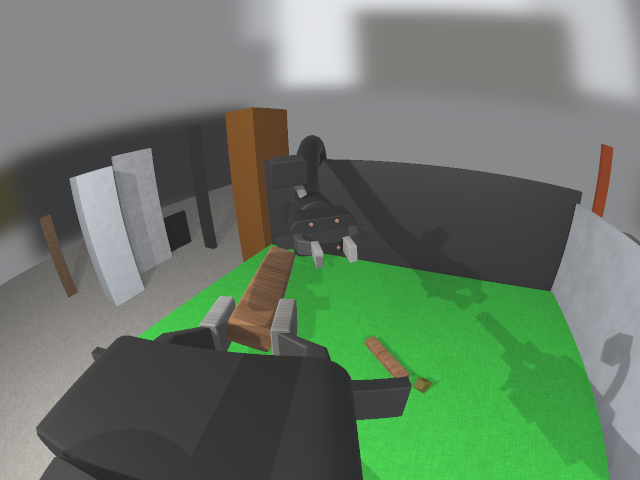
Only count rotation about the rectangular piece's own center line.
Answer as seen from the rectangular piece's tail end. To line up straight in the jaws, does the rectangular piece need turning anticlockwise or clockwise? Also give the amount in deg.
anticlockwise, 17°

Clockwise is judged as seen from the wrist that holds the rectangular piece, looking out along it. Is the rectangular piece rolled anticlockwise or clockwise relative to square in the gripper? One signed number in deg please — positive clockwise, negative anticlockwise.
17

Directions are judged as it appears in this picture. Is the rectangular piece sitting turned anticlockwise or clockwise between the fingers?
clockwise

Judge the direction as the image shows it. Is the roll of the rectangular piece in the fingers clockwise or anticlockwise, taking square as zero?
clockwise
